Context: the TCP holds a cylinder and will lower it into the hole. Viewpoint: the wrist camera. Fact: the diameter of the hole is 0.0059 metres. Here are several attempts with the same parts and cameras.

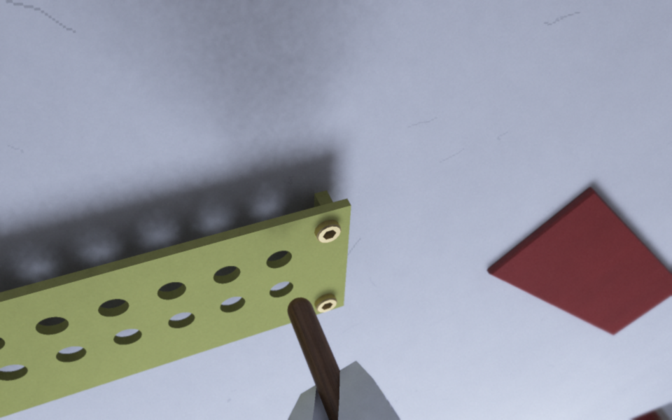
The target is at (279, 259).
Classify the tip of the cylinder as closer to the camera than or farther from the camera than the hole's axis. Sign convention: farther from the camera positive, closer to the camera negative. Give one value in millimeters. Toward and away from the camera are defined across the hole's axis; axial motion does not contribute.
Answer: 0.0
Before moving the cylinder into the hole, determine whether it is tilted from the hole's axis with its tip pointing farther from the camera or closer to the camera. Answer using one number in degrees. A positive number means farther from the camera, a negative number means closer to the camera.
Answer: 0
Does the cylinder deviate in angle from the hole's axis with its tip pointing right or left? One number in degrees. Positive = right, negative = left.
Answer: 0
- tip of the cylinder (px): (296, 300)
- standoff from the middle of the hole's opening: 11.2 mm

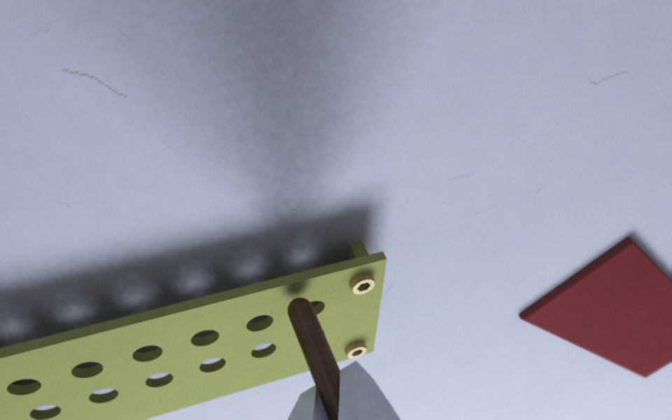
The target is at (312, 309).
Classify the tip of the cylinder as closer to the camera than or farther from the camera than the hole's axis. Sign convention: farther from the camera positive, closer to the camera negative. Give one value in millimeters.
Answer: -7.2
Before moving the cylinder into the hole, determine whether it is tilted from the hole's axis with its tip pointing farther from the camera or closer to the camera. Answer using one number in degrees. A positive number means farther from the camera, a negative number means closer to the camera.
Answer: -2
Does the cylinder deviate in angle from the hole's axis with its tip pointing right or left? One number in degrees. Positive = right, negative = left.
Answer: -3
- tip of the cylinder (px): (296, 300)
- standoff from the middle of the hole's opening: 1.1 mm

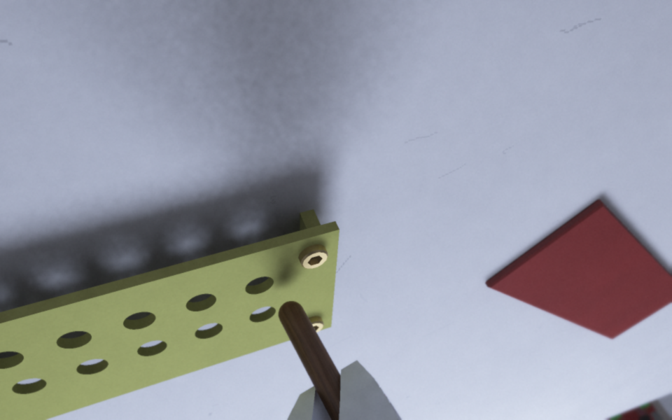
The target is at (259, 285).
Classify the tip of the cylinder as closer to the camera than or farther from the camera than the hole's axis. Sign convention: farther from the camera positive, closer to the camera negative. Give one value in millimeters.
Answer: +5.5
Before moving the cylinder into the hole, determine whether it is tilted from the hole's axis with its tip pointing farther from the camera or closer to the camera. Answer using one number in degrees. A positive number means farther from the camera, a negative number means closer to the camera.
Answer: 0
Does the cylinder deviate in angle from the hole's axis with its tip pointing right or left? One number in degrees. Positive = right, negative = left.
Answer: -7
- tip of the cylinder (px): (286, 304)
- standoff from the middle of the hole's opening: 3.0 mm

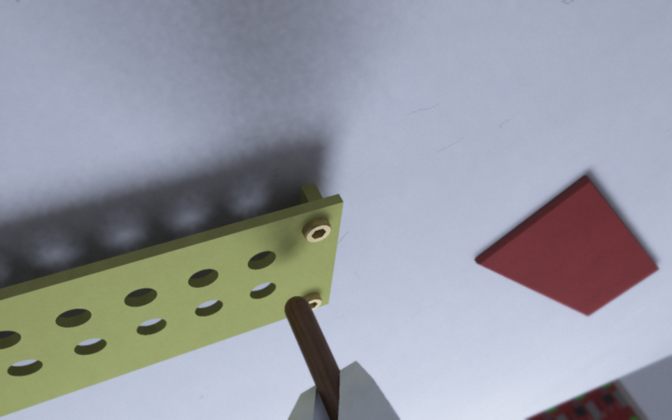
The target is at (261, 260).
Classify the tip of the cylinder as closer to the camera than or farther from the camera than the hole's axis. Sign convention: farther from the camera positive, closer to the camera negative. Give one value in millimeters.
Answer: +8.4
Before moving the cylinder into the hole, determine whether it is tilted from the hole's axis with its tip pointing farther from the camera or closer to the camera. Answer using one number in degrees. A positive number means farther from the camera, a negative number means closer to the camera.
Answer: -1
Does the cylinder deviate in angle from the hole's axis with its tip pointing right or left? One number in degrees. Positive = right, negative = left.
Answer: 0
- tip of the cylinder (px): (292, 298)
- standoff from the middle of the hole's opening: 6.1 mm

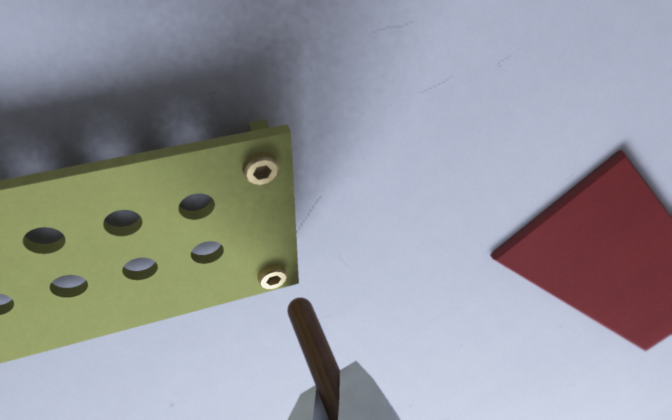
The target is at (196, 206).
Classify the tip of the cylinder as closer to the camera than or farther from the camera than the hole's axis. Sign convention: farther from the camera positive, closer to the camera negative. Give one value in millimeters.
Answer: +32.1
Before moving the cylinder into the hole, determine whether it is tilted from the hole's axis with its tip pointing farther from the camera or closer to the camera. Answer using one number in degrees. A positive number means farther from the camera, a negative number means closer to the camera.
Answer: -3
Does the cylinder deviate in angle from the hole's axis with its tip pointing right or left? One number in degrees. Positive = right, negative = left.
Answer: -2
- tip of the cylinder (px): (296, 300)
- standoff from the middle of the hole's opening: 2.0 mm

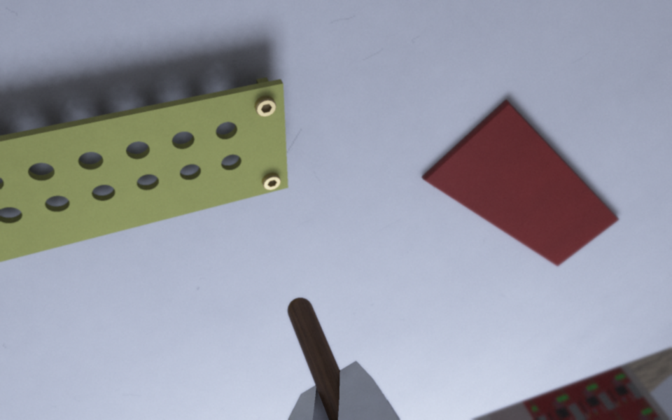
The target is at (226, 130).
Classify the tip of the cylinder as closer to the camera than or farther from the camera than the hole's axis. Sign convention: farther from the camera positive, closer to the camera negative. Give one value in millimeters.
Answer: 0.0
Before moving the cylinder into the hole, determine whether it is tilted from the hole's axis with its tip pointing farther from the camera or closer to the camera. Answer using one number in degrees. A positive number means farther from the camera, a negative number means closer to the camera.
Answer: 0
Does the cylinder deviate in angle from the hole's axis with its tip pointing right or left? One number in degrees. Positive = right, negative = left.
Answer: 0
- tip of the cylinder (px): (296, 300)
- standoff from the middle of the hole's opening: 57.7 mm
